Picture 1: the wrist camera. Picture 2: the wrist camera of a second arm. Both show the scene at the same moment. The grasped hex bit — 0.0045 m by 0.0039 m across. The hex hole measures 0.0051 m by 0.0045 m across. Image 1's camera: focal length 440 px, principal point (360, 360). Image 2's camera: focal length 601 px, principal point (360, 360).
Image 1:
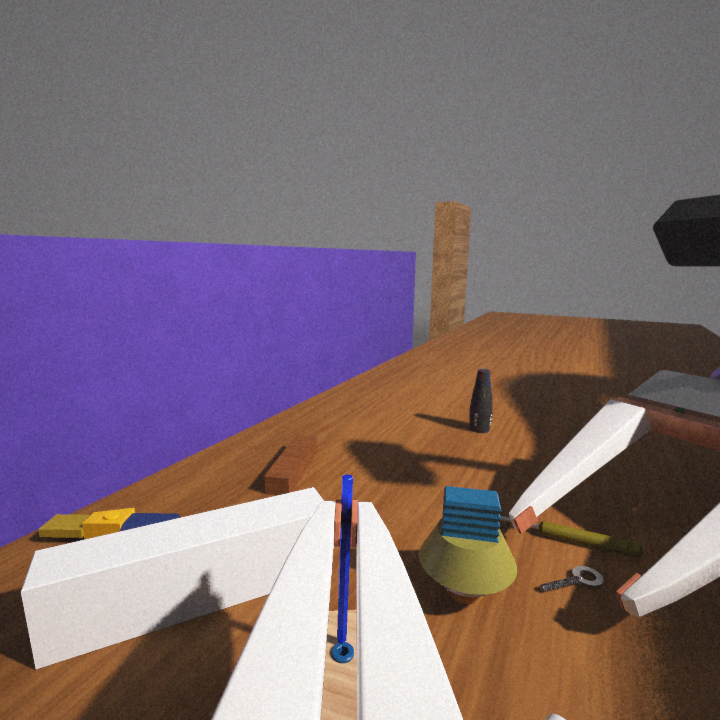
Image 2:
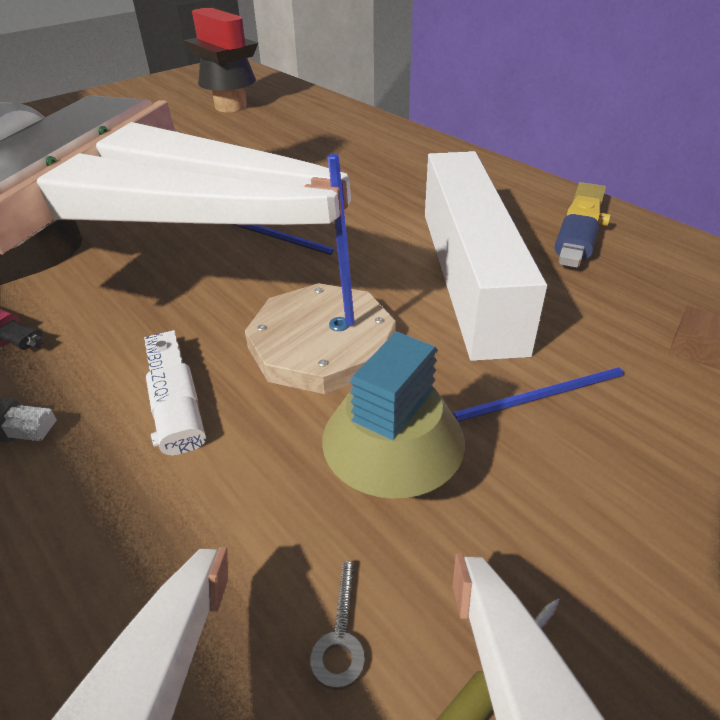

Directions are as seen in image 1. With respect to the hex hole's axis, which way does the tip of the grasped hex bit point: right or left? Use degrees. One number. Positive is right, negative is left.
-2

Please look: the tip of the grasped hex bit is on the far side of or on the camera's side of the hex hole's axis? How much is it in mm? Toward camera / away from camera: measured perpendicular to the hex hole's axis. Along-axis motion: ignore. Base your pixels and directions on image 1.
5.3 mm to the far side

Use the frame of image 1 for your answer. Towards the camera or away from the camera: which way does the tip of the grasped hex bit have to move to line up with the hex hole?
Towards

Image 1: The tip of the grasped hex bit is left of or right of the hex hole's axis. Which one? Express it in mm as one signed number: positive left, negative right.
0.5

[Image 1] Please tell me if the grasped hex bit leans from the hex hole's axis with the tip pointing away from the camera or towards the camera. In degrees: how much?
2° away

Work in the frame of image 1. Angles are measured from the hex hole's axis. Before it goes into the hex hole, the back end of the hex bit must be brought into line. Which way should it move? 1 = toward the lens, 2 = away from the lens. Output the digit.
2
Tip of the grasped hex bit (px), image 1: (341, 639)
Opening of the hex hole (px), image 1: (342, 650)
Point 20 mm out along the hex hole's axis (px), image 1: (342, 611)
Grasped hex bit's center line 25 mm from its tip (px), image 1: (343, 592)
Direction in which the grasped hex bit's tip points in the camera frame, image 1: [-0.04, 0.96, 0.26]
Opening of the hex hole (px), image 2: (339, 322)
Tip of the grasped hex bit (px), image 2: (350, 323)
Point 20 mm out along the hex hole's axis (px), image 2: (337, 286)
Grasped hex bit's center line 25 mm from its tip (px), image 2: (345, 278)
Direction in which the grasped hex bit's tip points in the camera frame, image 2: [0.07, 0.74, 0.67]
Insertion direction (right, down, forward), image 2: [0.02, 0.75, 0.66]
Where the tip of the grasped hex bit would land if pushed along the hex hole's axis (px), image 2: (350, 323)
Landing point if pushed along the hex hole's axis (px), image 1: (341, 640)

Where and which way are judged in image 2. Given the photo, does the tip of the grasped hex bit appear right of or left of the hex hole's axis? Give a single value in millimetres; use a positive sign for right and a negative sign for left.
5.1
